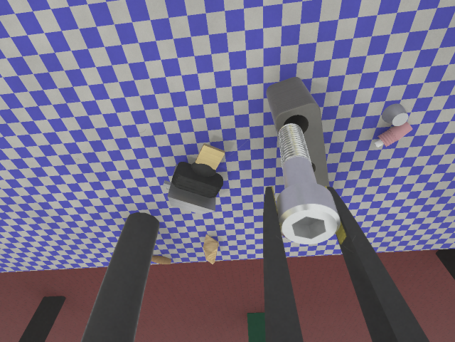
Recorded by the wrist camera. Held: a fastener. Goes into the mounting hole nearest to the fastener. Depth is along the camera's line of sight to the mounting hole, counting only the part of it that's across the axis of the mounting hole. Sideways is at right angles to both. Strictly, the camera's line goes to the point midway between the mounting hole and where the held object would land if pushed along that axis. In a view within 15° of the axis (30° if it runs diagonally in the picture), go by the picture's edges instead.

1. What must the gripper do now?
Tilt the fastener's back end 4.4° right and 5.6° away from the camera, pivoting on its tip. Move the fastener 6.4 mm right. Then push it straight in.
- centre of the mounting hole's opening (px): [295, 126]
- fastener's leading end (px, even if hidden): [290, 133]
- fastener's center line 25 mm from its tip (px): [293, 149]
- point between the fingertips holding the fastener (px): [297, 190]
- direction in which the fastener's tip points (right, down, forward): [0.11, -0.61, 0.79]
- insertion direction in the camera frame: [0.00, -0.65, 0.76]
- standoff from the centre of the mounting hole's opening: 6.3 mm
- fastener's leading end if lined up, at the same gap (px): [297, 130]
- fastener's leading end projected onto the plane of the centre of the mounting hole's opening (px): [288, 129]
